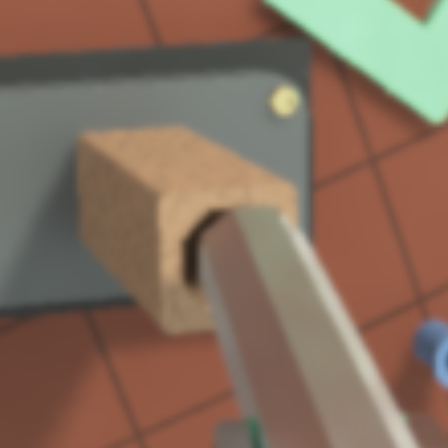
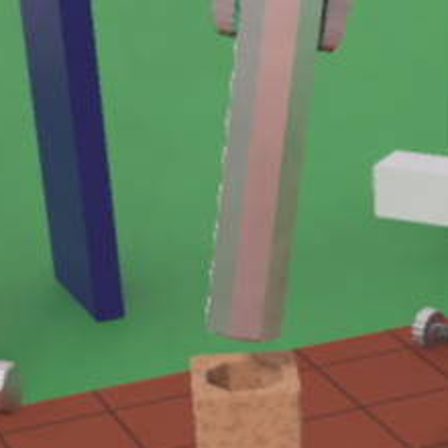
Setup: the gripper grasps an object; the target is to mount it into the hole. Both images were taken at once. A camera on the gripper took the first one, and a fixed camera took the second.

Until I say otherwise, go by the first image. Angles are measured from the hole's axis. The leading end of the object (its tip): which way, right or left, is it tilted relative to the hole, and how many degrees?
Right, 10°
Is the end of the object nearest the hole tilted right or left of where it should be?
right
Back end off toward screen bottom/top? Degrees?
Toward screen bottom, 6°
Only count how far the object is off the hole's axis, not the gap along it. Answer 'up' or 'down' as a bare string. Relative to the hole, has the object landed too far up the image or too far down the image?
up
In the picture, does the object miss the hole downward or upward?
It misses upward in the picture.
